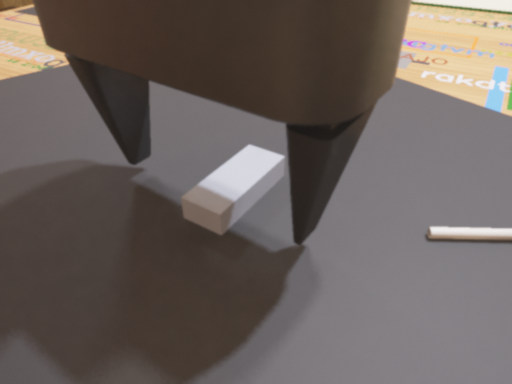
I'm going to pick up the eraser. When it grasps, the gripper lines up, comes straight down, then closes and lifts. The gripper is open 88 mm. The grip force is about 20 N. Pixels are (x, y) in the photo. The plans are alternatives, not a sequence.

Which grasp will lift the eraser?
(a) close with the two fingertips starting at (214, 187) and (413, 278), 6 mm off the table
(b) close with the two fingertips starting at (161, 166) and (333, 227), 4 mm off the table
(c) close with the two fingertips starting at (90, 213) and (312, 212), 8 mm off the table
(b)
